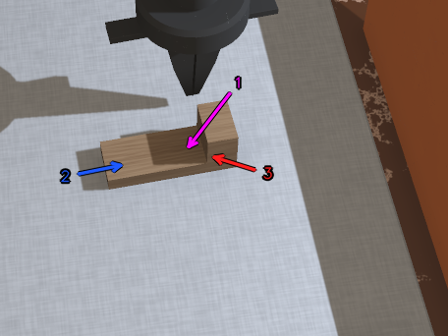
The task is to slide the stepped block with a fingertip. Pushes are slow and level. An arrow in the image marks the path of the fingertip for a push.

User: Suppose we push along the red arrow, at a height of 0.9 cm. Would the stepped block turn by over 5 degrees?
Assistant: Yes
